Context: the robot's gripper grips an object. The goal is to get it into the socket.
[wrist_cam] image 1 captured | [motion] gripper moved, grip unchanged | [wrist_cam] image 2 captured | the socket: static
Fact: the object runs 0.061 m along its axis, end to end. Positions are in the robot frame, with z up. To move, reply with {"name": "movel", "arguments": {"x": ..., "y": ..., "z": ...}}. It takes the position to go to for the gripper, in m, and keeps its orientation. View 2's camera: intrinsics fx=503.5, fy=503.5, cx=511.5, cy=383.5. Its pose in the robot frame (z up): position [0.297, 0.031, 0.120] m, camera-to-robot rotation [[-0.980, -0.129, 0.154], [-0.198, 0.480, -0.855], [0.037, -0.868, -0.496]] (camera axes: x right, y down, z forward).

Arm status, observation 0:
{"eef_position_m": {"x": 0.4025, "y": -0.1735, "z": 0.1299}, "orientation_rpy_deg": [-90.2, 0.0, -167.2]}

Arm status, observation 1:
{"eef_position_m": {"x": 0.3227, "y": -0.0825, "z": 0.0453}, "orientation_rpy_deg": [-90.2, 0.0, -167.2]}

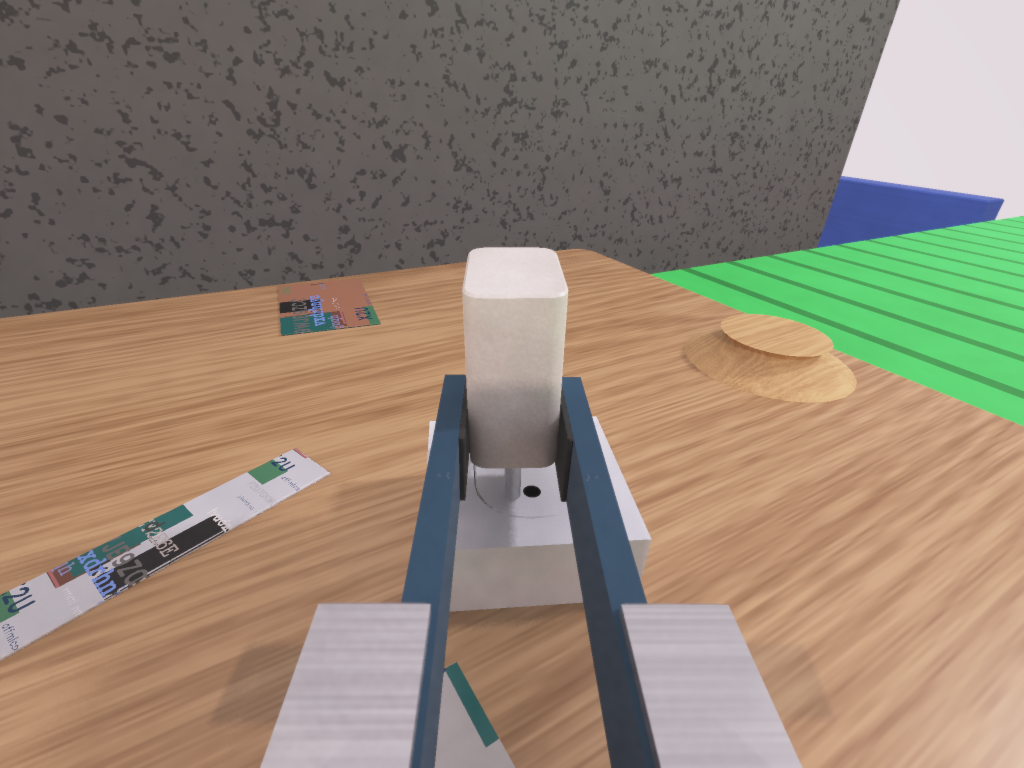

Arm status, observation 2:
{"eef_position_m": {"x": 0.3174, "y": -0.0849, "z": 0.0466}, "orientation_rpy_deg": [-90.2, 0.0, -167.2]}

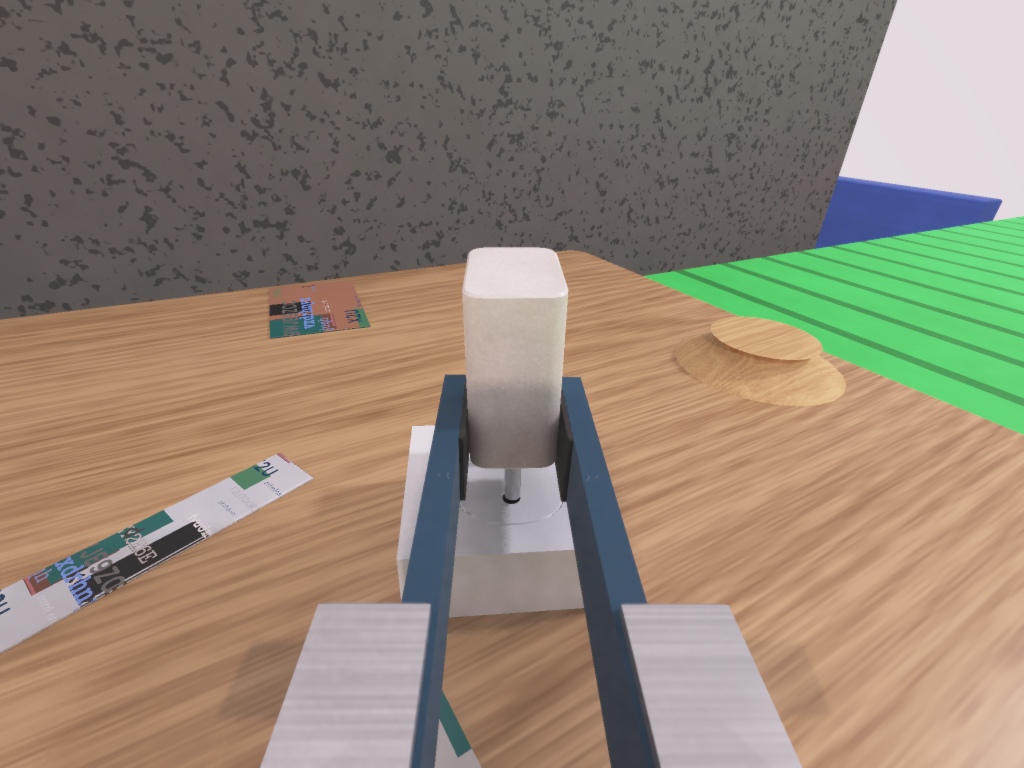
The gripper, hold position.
{"name": "movel", "arguments": {"x": 0.3174, "y": -0.0849, "z": 0.0466}}

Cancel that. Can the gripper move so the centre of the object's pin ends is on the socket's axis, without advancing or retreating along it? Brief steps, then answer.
Now at {"x": 0.3174, "y": -0.0849, "z": 0.0466}
Move by {"x": 0.0012, "y": -0.0006, "z": 0.0000}
x: 0.3174 + 0.0012 = 0.3186
y: -0.0849 - 0.0006 = -0.0855
z: 0.0466 + 0.0000 = 0.0466
=> {"name": "movel", "arguments": {"x": 0.3186, "y": -0.0855, "z": 0.0466}}

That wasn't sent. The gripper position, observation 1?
{"x": 0.3227, "y": -0.0825, "z": 0.0453}
